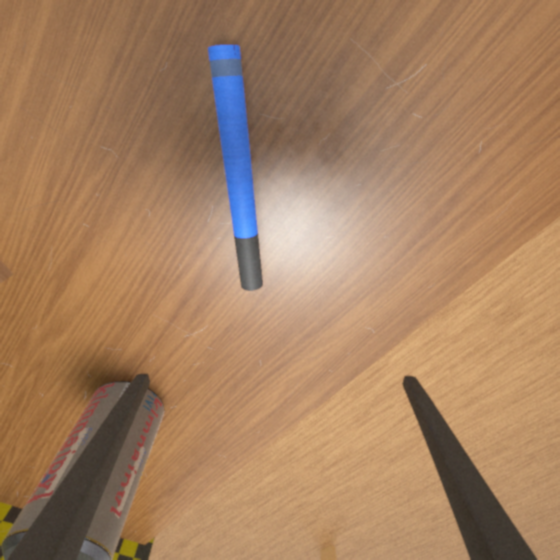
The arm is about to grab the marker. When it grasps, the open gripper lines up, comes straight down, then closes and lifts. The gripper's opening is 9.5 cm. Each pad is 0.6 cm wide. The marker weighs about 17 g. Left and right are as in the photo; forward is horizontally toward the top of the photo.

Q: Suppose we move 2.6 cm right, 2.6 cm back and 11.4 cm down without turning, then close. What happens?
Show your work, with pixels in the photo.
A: Open fingertips: (248, 282) and (380, 283)
Their height above the table: 0.8 cm
Way in: a finger hits the marker at (247, 285).
Answer: A finger hits the marker on the way in.

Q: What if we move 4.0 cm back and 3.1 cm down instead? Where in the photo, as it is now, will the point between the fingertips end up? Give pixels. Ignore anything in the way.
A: (277, 386)

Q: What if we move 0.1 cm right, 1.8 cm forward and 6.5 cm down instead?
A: (279, 258)

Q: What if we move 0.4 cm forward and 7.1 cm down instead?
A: (277, 275)

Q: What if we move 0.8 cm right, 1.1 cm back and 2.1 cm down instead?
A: (293, 359)

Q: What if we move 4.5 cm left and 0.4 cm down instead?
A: (160, 371)

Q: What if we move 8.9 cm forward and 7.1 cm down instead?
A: (276, 101)

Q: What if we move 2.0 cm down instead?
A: (277, 343)
